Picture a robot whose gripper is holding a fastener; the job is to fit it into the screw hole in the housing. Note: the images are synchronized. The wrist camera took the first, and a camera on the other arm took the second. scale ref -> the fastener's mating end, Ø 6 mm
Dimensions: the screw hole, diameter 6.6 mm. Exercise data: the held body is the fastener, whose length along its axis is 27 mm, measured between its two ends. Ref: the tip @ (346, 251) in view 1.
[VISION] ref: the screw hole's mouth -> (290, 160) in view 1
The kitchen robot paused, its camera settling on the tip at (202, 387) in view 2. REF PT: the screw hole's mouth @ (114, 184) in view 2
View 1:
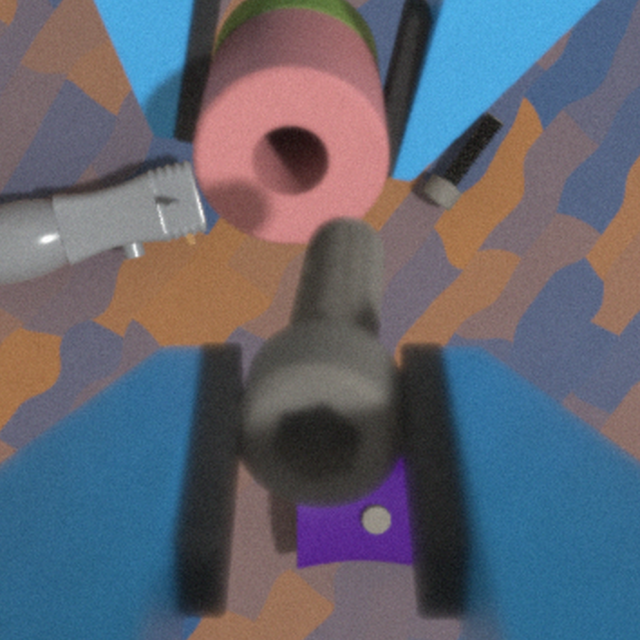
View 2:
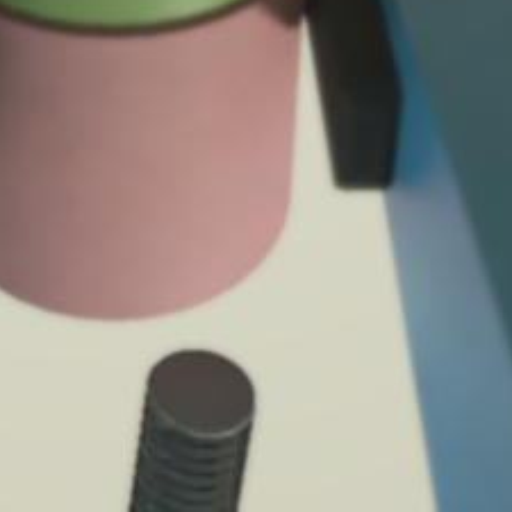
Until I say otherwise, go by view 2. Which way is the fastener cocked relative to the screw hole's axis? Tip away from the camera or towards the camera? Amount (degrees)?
5.8 degrees away

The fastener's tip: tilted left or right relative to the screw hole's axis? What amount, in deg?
5.5 degrees right

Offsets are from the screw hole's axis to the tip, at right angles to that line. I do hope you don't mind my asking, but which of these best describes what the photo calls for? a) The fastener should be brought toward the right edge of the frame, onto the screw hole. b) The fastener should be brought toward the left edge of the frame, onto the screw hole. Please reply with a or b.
b

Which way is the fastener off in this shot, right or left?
It's off to the right.
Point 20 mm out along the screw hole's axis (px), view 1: (284, 282)
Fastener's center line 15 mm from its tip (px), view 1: (331, 343)
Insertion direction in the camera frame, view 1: [0.02, -0.48, 0.87]
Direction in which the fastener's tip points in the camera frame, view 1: [0.11, -0.38, 0.92]
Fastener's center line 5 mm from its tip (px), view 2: (190, 460)
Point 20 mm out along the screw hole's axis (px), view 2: (114, 463)
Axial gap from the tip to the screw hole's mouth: 14.1 mm
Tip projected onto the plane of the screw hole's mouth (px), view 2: (209, 185)
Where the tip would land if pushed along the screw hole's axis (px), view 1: (342, 169)

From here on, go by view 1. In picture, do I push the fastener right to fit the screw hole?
No

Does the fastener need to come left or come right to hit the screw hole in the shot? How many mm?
Left, 4.5 mm

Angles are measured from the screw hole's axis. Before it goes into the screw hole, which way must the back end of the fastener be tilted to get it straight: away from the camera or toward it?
The back end must be tilted 6.5° away from the camera.
